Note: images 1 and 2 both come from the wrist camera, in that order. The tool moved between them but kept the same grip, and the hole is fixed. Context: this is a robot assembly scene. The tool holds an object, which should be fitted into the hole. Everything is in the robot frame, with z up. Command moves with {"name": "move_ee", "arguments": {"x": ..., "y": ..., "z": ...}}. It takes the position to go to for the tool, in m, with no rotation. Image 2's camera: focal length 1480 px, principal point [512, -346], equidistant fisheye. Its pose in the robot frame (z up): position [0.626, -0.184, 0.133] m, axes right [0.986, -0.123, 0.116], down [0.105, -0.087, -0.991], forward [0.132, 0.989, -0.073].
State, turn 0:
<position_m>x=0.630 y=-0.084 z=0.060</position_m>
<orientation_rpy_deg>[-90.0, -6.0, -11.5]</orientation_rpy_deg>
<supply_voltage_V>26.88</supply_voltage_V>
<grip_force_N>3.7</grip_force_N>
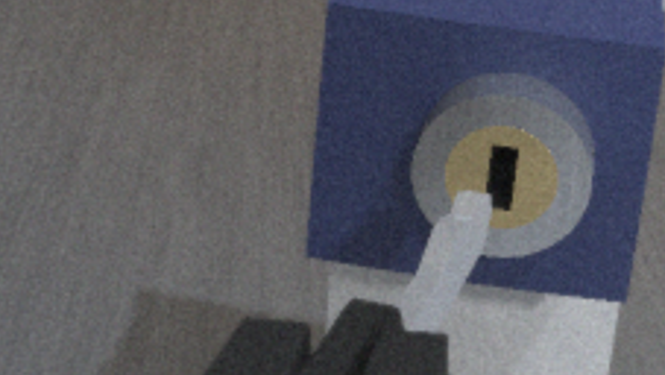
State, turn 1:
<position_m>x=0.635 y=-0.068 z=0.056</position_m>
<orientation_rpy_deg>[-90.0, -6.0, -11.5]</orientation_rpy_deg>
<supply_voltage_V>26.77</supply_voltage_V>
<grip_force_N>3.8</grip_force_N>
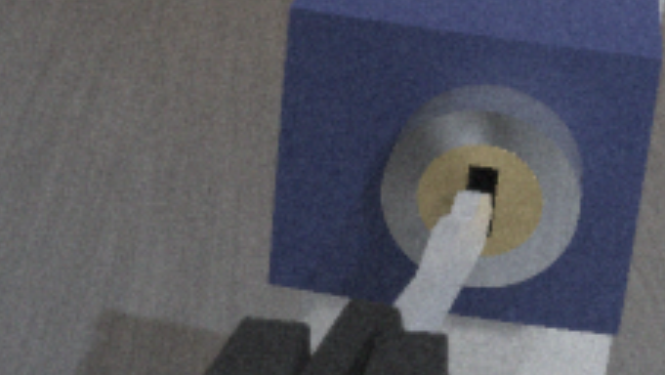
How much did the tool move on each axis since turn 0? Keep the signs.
x=0.005 y=0.016 z=-0.004

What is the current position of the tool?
x=0.635 y=-0.068 z=0.056
